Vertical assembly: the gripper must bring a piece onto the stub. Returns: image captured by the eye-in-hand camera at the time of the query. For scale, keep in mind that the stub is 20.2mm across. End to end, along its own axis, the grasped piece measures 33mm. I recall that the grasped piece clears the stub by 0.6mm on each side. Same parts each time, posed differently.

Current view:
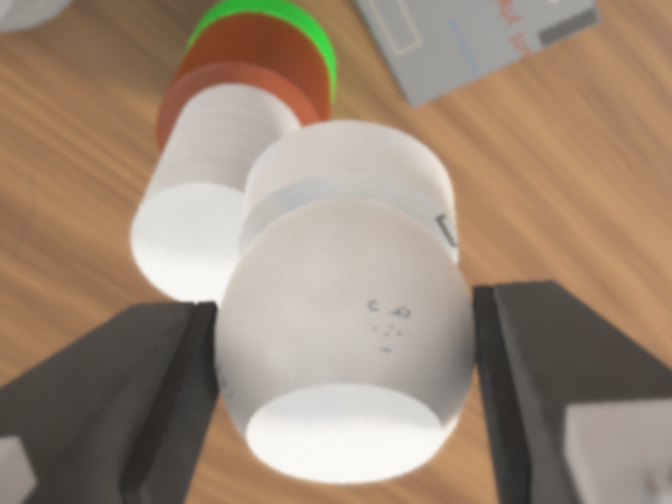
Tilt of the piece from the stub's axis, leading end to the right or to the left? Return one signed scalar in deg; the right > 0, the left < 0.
-3
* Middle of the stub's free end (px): (211, 249)
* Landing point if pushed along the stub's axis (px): (350, 192)
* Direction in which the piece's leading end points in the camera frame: [-0.05, -0.77, 0.63]

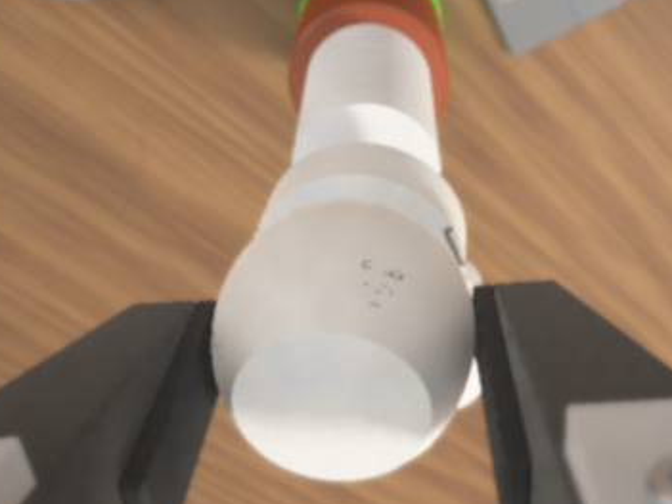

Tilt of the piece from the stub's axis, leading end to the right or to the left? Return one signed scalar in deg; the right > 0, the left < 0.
5
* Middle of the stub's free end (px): (366, 173)
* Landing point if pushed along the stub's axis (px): (367, 186)
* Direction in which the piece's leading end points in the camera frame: [0.04, -0.58, 0.81]

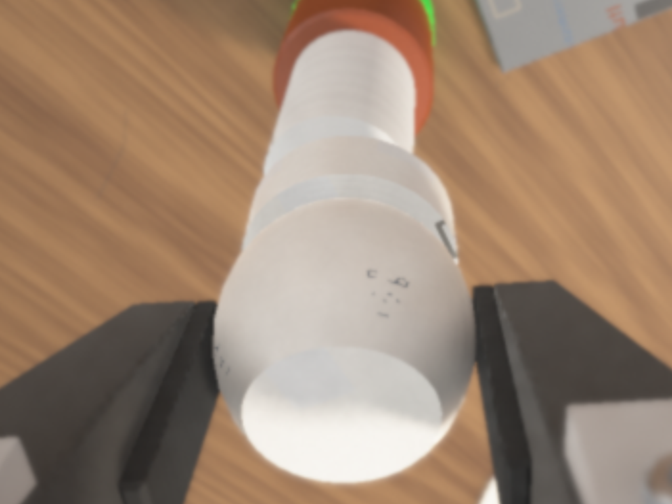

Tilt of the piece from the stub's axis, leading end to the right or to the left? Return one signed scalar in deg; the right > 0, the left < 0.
-2
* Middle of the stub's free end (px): (338, 183)
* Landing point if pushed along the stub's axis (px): (358, 180)
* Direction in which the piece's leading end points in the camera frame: [-0.04, -0.64, 0.77]

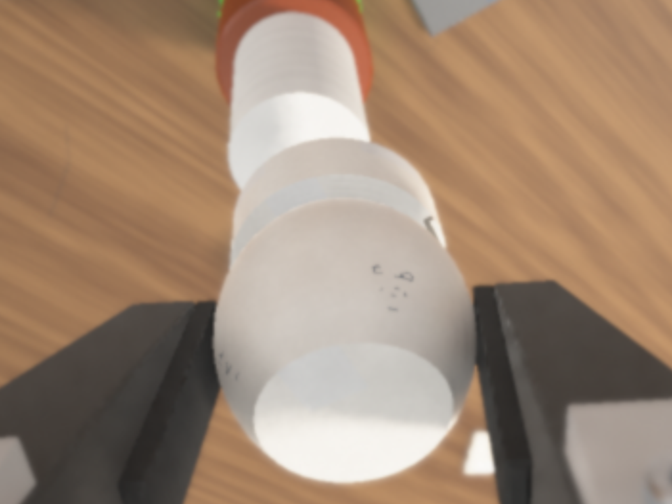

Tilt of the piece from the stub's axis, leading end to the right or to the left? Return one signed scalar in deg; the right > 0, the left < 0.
1
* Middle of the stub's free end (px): (301, 159)
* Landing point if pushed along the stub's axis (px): (327, 154)
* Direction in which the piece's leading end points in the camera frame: [-0.14, -0.62, 0.77]

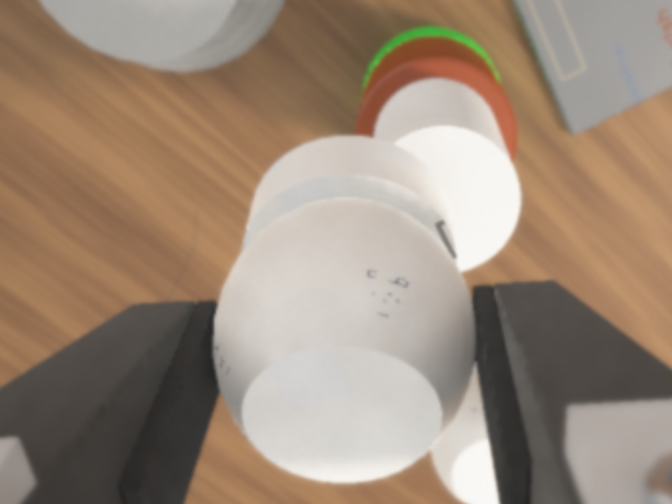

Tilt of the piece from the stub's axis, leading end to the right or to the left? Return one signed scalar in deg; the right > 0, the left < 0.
-2
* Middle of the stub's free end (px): (442, 203)
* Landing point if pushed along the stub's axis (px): (355, 212)
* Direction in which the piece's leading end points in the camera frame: [-0.04, -0.64, 0.77]

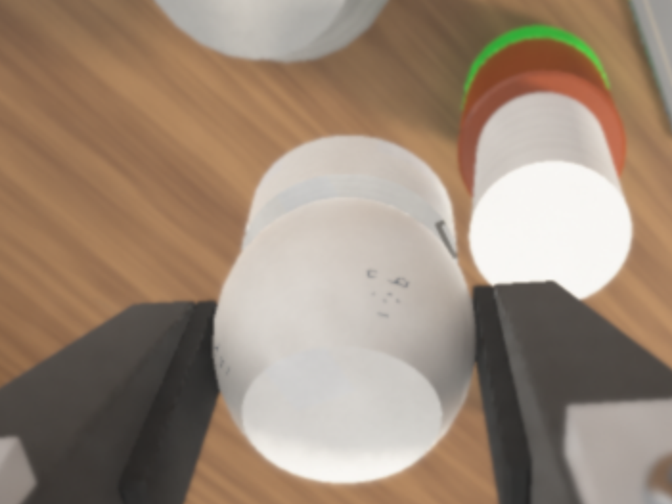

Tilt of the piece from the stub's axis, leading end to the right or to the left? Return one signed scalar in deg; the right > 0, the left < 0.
-8
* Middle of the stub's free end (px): (549, 237)
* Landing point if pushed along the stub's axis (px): (356, 216)
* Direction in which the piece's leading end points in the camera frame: [-0.04, -0.64, 0.77]

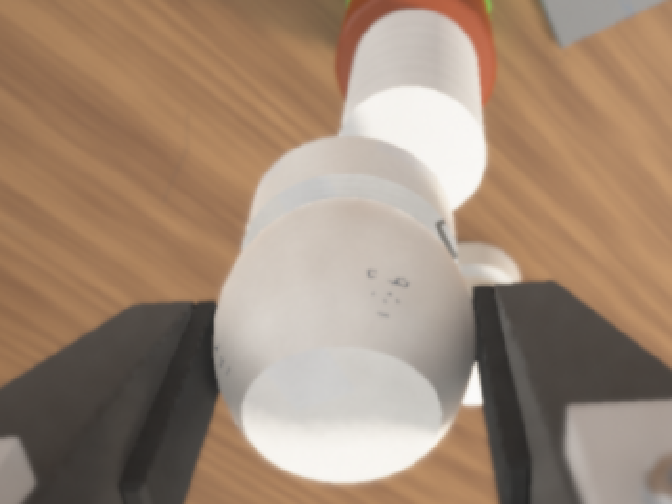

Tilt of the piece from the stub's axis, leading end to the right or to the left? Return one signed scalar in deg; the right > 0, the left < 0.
-3
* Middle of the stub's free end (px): (411, 157)
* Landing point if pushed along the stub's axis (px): (360, 174)
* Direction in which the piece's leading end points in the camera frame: [-0.04, -0.64, 0.77]

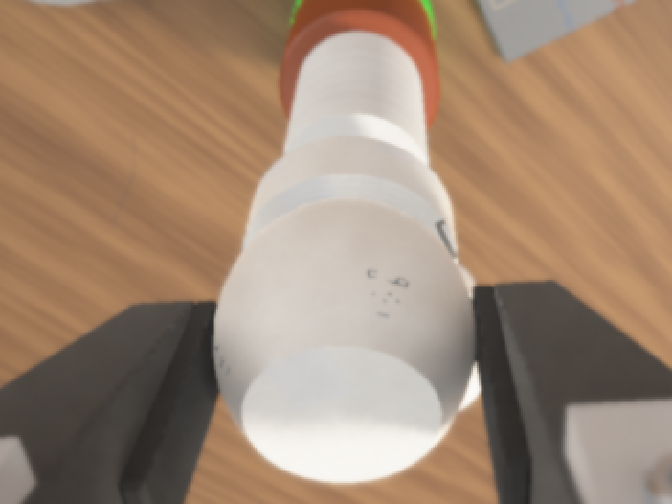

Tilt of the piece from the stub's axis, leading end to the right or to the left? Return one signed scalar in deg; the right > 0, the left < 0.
0
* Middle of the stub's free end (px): (355, 182)
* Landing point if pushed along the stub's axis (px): (355, 182)
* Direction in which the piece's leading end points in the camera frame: [-0.04, -0.64, 0.77]
